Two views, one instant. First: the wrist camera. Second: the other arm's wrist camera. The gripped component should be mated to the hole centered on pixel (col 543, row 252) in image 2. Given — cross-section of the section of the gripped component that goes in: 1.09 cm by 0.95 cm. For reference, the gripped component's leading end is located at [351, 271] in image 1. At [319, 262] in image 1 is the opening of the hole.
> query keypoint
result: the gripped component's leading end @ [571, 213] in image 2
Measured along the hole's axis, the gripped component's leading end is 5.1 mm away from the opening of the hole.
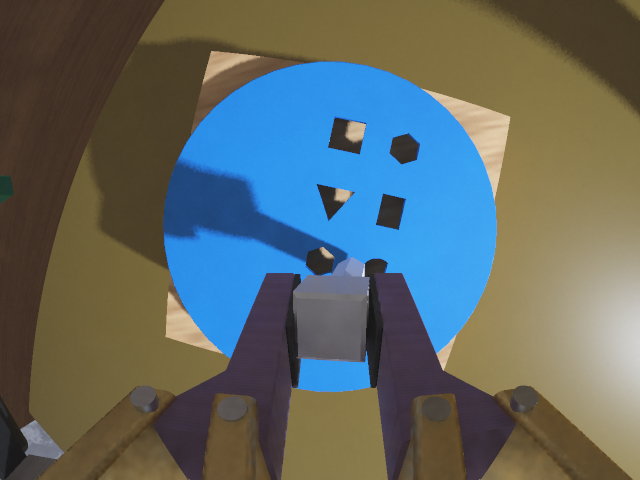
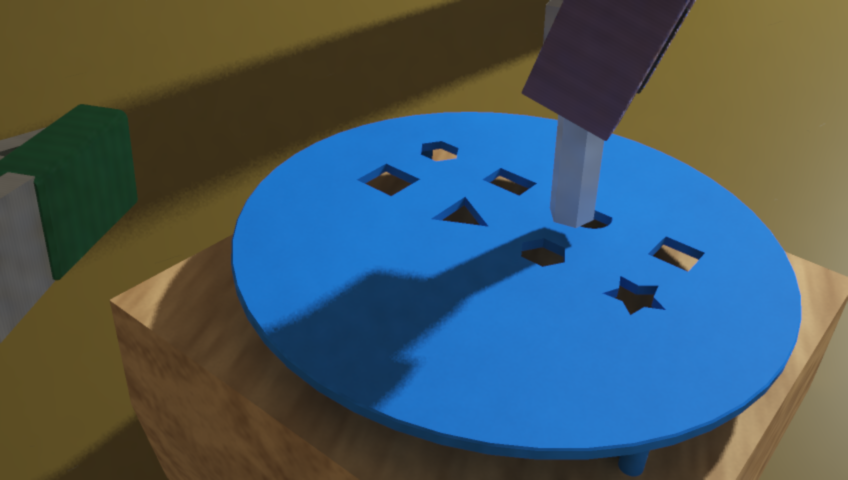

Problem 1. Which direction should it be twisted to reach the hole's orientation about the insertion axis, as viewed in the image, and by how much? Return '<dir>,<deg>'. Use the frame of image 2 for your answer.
clockwise,12.2
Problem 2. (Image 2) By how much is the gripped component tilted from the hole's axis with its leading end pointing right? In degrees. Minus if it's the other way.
3.4
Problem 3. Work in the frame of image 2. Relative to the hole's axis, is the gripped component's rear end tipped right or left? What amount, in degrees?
Left, 3.4°
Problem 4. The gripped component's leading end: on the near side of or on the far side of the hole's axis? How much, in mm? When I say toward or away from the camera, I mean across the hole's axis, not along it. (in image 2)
Far side, 11 mm
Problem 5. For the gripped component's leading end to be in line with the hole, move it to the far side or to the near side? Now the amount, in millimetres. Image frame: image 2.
Near side, 11 mm
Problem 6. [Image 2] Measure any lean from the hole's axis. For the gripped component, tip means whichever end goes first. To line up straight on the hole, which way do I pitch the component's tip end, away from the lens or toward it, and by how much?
Toward the lens, 6.4°
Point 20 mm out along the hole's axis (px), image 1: [316, 276]
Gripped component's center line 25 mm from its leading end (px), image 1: [344, 290]
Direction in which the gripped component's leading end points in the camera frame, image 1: [0.13, -0.12, 0.98]
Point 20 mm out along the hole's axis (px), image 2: [556, 178]
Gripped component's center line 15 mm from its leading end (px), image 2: [577, 162]
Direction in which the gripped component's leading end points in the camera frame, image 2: [0.03, 0.76, 0.65]
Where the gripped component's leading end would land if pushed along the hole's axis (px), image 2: [568, 231]
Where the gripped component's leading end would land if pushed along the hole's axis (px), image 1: [350, 267]
